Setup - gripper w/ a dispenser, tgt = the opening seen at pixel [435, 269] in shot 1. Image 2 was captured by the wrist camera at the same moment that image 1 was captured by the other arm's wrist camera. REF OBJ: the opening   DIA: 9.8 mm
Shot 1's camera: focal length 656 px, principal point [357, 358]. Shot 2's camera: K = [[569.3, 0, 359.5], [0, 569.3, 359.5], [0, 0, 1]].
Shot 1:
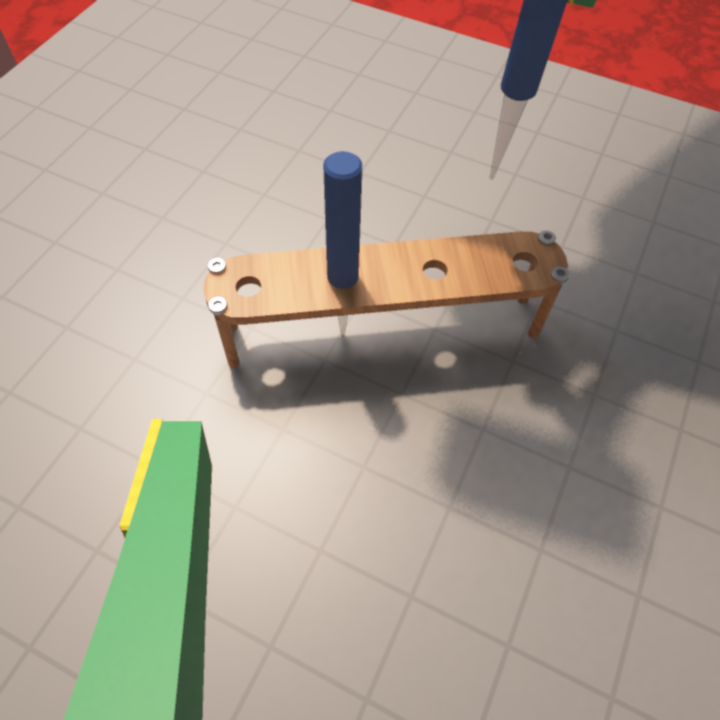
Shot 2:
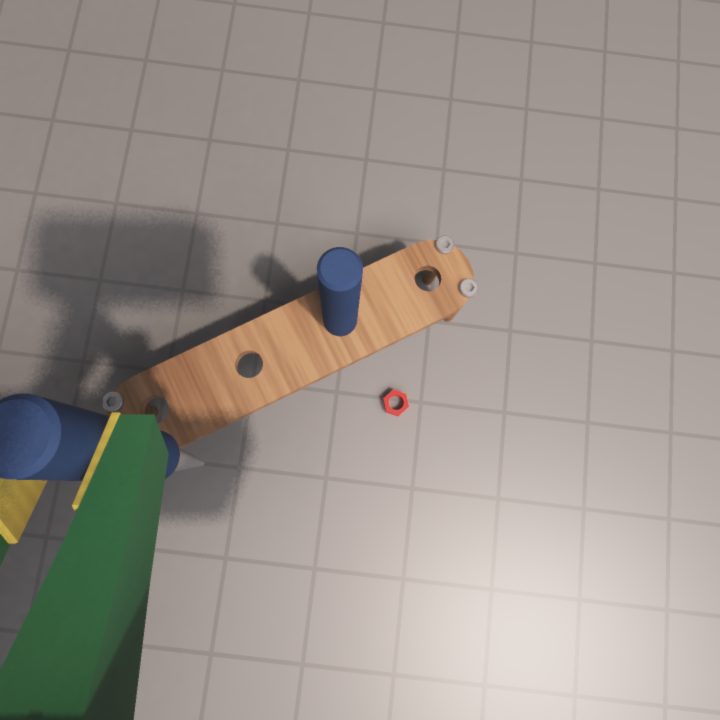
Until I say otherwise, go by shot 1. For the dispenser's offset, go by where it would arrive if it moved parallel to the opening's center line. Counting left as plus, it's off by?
-13.2 mm
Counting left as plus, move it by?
13.2 mm
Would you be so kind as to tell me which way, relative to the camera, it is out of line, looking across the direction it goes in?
Away from the camera
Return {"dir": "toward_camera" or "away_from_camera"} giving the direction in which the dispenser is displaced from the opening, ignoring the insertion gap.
{"dir": "away_from_camera"}
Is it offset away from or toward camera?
Away
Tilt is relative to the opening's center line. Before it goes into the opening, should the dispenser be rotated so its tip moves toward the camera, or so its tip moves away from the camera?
It should be rotated so its tip moves toward the camera.
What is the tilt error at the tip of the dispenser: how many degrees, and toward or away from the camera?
3° away from the camera
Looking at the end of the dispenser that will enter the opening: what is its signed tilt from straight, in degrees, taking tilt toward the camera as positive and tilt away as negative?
-3°
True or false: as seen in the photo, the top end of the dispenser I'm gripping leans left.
False
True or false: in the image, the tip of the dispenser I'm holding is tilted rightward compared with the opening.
False
